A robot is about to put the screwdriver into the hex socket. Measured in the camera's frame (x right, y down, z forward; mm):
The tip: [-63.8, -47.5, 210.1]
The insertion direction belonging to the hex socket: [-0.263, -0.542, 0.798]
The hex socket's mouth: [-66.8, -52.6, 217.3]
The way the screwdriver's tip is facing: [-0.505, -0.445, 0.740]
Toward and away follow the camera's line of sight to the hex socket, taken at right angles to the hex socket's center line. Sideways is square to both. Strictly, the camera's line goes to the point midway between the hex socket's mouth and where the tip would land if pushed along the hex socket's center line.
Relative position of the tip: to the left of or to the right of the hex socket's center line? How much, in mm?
Right, 0.6 mm

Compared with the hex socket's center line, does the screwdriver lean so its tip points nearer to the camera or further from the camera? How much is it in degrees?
Further, 5°

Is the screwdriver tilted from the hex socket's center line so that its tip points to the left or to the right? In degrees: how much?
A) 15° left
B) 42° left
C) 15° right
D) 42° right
A
